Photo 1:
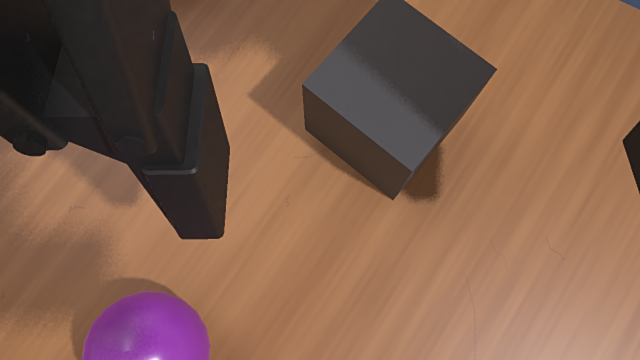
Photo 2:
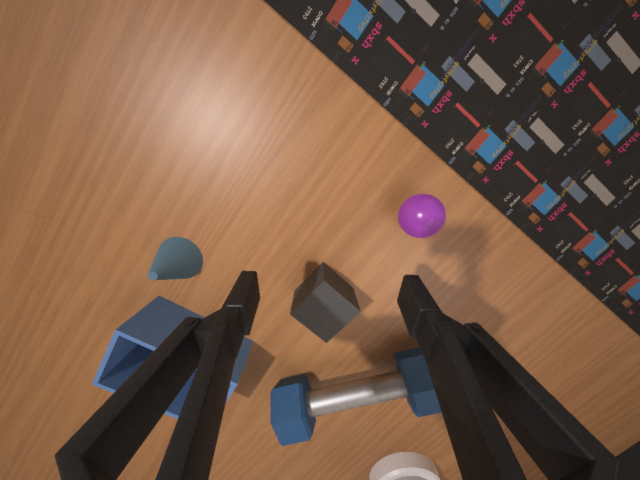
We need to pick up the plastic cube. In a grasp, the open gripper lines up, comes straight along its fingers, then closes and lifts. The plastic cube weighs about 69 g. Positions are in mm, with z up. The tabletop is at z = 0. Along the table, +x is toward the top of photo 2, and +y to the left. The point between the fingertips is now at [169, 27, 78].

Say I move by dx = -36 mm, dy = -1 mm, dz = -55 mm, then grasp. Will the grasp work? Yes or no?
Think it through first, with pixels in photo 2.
Open fingertips: [277, 293] and [377, 295]
Their height above the table: 22 mm
Way in: clear.
The fingers overlap it by 24 mm from their tips.
Width at the pads: 59 mm
Once gripped, the pads press on it head-on.
Weight: about 69 g
Center of mass: [324, 300]
The pads can hold that.
Answer: Yes
